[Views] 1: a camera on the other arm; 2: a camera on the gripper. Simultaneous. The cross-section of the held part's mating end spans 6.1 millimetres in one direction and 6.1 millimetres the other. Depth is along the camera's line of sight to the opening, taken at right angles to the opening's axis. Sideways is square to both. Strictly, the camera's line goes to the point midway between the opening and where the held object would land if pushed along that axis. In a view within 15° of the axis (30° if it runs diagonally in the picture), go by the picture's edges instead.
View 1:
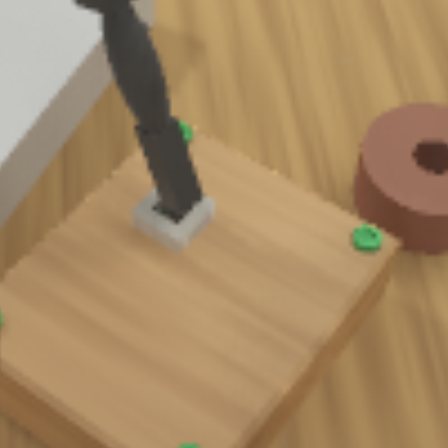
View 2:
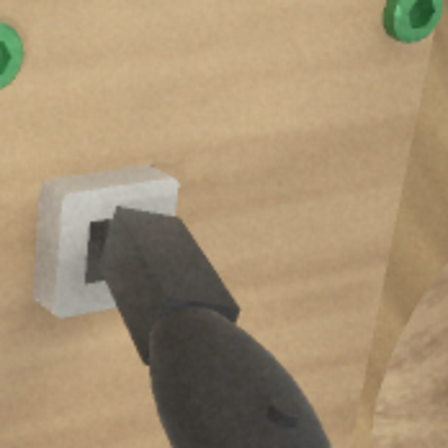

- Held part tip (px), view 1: x=183, y=202
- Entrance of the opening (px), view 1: x=173, y=206
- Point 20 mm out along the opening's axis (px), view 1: x=176, y=139
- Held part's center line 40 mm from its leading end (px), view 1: x=124, y=33
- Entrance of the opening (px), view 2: x=116, y=248
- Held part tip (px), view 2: x=138, y=240
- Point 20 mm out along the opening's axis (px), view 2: x=249, y=335
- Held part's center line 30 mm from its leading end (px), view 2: x=226, y=400
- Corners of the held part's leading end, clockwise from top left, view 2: x=115, y=204, x=179, y=216, x=159, y=275, x=97, y=264
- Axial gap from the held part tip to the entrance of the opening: 1 mm
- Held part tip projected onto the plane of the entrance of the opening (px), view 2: x=129, y=235
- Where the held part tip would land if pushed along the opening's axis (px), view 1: x=182, y=206
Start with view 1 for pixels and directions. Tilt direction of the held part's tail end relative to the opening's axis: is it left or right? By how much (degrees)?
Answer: Left, 17 degrees
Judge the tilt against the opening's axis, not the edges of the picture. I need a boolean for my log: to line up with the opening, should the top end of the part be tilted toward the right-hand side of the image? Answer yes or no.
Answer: yes
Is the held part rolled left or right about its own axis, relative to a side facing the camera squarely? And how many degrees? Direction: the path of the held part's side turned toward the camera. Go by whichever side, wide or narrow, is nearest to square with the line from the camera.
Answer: Hard to tell from this view: probably between 3 degrees left and 40 degrees right. I'd look again from closer, or from another side.
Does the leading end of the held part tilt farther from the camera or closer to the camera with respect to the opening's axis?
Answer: Closer
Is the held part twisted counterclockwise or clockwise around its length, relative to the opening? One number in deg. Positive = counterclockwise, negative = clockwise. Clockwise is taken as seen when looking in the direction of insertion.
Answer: -11
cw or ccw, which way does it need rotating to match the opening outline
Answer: ccw
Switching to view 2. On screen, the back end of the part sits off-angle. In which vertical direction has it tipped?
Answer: Down
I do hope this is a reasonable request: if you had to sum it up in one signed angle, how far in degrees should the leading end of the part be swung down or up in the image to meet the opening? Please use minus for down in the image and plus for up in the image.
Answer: -12°
